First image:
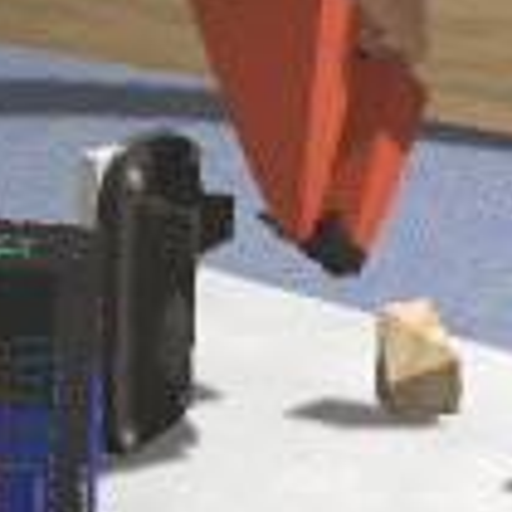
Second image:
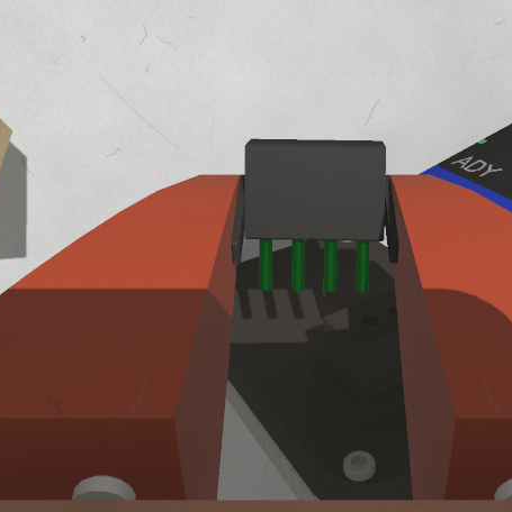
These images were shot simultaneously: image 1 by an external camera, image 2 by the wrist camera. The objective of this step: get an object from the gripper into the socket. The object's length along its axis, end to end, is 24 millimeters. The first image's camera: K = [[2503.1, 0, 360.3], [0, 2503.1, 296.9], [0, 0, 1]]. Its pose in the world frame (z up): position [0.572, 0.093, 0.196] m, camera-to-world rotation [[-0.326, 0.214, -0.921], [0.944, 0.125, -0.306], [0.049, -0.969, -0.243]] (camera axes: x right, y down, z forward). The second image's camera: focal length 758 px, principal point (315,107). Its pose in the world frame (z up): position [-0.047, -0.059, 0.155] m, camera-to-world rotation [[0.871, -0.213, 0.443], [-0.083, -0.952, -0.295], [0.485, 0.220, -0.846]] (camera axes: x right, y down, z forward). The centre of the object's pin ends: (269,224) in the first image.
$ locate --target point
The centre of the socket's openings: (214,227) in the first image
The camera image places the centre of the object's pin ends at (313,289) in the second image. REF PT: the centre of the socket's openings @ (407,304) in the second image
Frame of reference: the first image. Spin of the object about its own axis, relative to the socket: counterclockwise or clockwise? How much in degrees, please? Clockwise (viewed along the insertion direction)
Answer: Clockwise, 30°
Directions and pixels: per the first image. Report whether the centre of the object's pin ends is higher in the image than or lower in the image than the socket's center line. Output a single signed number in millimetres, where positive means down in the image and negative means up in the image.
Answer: -2.5
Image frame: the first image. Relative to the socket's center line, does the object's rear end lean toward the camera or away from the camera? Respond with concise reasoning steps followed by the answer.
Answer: If it were straight, the object would be seen about 70° from end-on
It's seen about 62° from end-on
Its rear end leans 70 - 62 = 8° toward the camera, so its leading end points away from the camera
Final answer: Toward
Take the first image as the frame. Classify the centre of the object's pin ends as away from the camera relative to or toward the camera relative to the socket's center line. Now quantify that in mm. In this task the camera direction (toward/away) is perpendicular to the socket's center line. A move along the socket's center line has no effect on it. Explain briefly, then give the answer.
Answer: The first image: leading end at (269,224), socket at (214,227)
The second image: leading end at (313,289), socket at (407,304)
Let g be the gap along the axis, d the offset away from the first image's camera, and s the offset downward in the first image
s ≈ -2.5 mm
In the first image it looks 13.7 mm out along the axis: 0.93 g + 0.36 d = 13.7
In the second image it looks -14.6 mm across the axis (right is positive): -0.94 d - 0.35 s = -14.6
Solving: g = 8.4 mm, d = 16.5 mm
Final answer: Away, 16.5 mm
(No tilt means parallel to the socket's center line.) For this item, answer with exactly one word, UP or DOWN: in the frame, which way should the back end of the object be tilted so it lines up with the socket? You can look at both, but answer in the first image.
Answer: UP
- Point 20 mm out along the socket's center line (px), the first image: (290,237)
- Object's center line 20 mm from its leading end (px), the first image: (337,247)
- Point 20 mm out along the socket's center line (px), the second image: (402,196)
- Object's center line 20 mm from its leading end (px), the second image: (315,164)
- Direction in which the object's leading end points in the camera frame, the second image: [-0.01, 1.00, 0.08]
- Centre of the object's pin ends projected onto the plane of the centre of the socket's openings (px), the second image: (318,334)
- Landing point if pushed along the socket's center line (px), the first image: (239,220)
